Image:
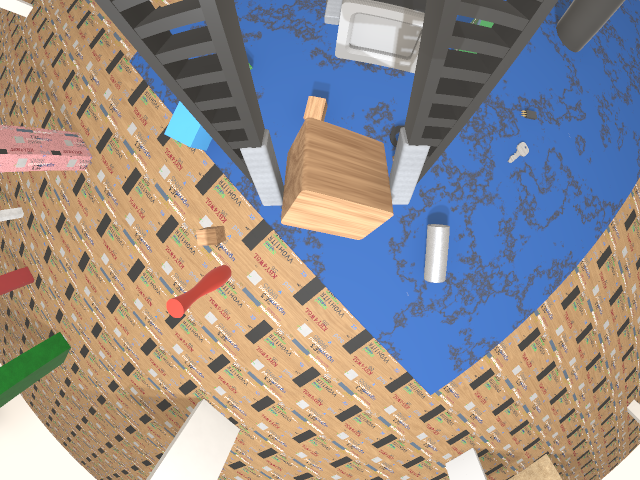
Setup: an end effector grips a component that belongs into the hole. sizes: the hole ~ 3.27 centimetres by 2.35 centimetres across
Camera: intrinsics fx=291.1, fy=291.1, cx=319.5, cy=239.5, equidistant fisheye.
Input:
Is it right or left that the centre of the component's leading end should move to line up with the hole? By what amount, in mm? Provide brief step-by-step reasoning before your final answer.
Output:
Leading end at x=335, y=148, hole at x=384, y=39
Gap along the axis ≈ 65.3 mm
Pushed straight in, it lands at x=348, y=42
Its miss has a component of 35.8 px left
Scale that way ≈ 2.04 px/mm
Offset = 35.8 / 2.04 = 17.5 mm
Answer: Right, 17.5 mm
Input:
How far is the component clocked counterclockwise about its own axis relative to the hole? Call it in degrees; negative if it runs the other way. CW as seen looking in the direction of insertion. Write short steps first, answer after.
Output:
Across its leading end, its midline runs from x=295, y=136 to x=370, y=160
Matched to the hole, that would run from x=293, y=146 to x=375, y=152
So it's rolled about 19° clockwise
Answer: -19
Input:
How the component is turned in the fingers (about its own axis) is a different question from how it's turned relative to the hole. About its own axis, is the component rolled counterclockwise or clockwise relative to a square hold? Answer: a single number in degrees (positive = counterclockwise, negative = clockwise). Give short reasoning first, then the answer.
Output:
Across its leading end, its midline runs from x=295, y=136 to x=370, y=160
Square in the fingers, that would run from x=293, y=149 to x=376, y=148
So it's rolled about 26° clockwise
Answer: -26
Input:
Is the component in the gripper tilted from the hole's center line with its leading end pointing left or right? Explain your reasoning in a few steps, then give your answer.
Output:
Leading end at x=335, y=148
30 mm back along its center line: x=335, y=216
If it were straight, that would be at x=325, y=223
The difference has a component of 11.3 px right
At about 2.96 px/mm, that's 11.3 / 2.96 = 3.8 mm
Its tail end leans asin(3.8 / 30) = 7° that way, so its leading end points left
Answer: Left
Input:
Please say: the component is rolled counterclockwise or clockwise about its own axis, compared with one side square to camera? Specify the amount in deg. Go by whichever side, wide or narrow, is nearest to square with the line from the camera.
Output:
Clockwise, 26 degrees
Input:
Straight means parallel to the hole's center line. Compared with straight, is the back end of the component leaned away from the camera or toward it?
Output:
Toward the camera
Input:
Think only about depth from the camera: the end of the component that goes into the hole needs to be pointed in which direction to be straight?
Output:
Toward the camera
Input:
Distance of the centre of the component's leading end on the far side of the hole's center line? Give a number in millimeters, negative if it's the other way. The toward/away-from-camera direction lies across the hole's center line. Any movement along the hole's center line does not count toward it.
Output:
4.2
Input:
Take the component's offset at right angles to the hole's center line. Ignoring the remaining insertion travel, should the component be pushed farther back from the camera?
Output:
No.
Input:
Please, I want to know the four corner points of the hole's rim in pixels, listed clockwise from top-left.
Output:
x=355, y=15, x=424, y=30, x=410, y=63, x=348, y=50
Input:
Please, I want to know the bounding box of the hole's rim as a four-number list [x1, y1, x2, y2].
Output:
[348, 15, 424, 63]
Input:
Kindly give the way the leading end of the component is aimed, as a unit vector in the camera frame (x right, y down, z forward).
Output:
[0.02, -0.91, 0.42]
